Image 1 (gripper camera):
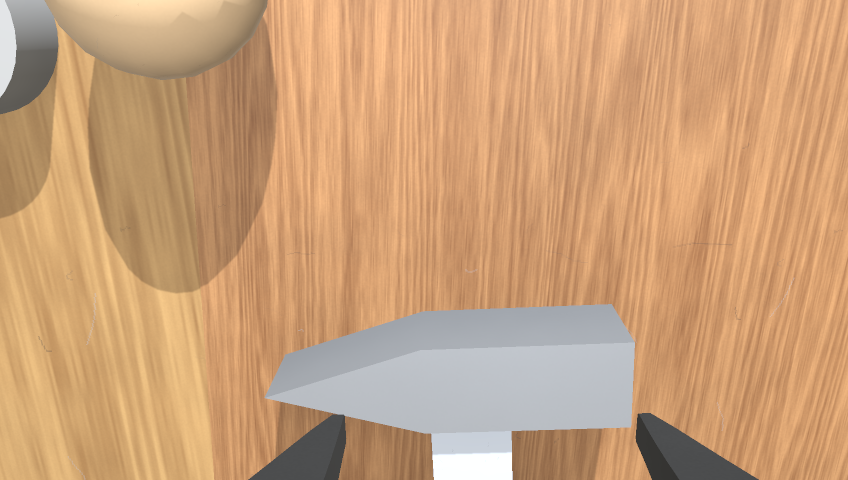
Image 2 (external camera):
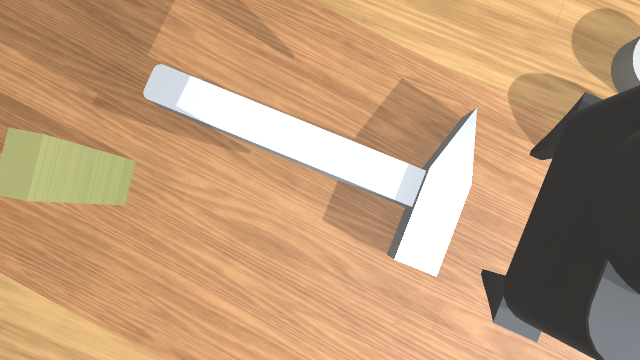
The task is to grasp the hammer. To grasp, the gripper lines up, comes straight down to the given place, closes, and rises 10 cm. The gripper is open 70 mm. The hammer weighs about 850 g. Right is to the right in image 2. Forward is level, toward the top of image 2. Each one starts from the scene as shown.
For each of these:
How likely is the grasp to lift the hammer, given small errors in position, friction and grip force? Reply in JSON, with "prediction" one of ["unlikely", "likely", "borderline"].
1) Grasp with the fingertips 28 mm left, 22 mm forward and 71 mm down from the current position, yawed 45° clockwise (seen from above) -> {"prediction": "unlikely"}
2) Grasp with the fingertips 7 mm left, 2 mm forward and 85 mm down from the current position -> {"prediction": "unlikely"}
